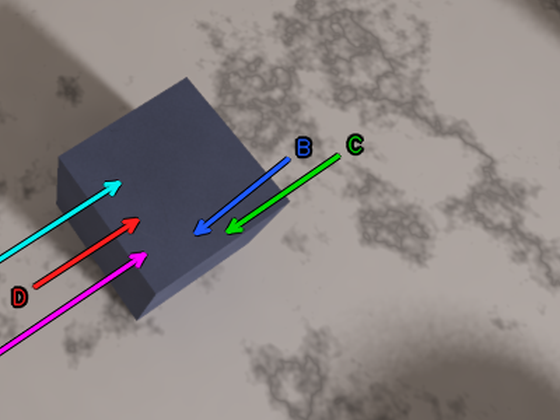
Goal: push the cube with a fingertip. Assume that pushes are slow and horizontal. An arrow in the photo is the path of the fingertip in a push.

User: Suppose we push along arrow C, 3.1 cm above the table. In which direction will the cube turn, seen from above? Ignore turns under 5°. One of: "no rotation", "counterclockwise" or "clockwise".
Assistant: clockwise
